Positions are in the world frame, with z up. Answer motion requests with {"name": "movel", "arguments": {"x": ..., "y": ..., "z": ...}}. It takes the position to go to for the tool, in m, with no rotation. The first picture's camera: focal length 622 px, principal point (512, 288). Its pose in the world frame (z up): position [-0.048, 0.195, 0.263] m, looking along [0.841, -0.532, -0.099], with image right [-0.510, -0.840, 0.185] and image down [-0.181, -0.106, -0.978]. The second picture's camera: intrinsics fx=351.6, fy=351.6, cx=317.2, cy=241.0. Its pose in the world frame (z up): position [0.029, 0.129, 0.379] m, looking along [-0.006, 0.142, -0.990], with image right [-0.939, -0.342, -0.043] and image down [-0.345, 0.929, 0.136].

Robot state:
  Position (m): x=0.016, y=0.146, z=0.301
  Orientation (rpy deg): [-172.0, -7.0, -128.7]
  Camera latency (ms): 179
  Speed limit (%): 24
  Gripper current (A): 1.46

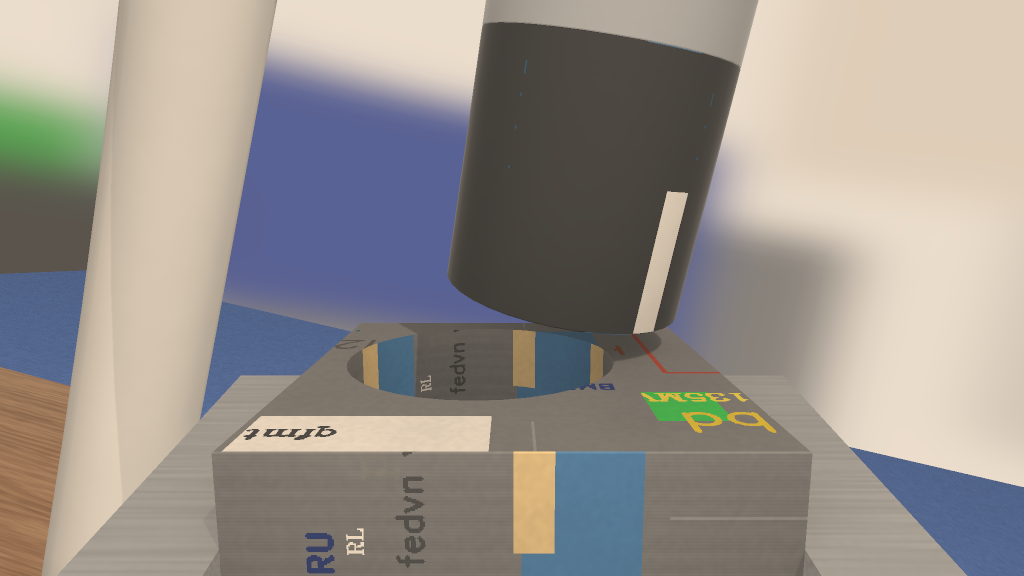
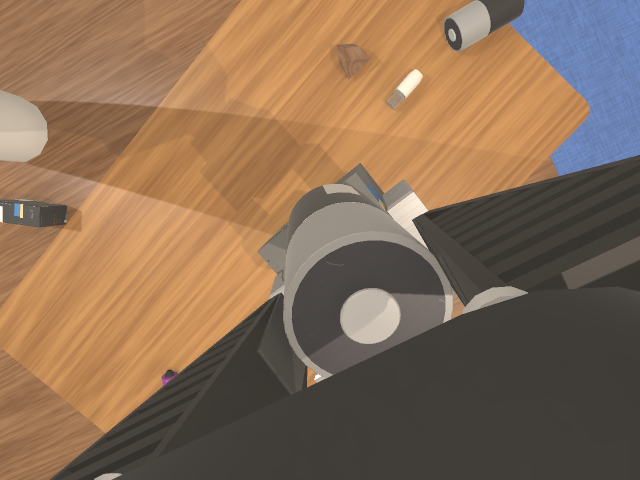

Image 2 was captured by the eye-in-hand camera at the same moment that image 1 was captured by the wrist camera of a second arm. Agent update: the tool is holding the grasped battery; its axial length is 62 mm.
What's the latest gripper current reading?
1.46 A
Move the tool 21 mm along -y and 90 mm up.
{"name": "movel", "arguments": {"x": 0.016, "y": 0.125, "z": 0.391}}
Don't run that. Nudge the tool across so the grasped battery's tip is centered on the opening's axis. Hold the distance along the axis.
{"name": "movel", "arguments": {"x": 0.013, "y": 0.161, "z": 0.298}}
